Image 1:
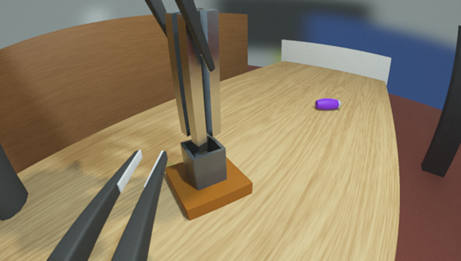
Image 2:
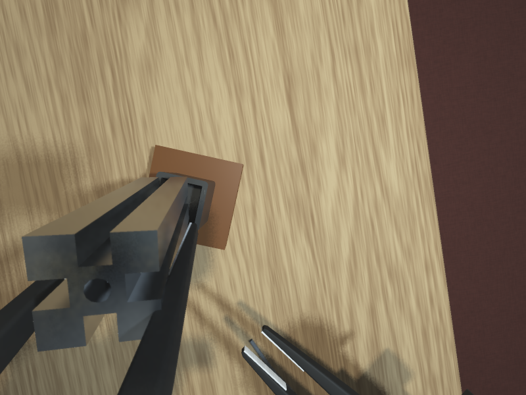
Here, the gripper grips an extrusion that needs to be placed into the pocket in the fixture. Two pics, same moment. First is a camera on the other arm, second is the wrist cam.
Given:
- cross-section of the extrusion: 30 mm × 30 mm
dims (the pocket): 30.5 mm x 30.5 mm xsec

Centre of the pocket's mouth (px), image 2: (177, 201)
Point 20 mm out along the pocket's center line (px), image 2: (169, 204)
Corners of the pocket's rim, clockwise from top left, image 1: (183, 143), (208, 135), (221, 148), (194, 157)
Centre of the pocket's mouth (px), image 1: (202, 145)

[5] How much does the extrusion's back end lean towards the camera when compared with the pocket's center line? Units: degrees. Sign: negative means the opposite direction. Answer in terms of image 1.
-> 12

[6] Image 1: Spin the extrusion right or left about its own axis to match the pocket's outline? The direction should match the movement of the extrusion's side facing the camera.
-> Left
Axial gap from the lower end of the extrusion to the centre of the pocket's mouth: 13.0 mm
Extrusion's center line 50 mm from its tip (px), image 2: (152, 217)
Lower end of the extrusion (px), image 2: (165, 198)
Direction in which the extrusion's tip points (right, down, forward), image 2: [-0.19, -0.16, 0.97]
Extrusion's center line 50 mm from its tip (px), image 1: (196, 90)
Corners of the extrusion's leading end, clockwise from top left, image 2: (141, 177), (187, 176), (188, 219), (143, 220)
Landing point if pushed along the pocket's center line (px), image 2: (171, 197)
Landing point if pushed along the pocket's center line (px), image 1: (202, 142)
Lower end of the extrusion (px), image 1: (201, 132)
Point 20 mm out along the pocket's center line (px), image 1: (200, 129)

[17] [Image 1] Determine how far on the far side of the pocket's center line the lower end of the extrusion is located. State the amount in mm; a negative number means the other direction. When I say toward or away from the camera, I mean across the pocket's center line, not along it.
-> 5.7

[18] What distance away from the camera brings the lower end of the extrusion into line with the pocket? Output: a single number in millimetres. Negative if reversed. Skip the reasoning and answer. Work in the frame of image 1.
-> -5.7
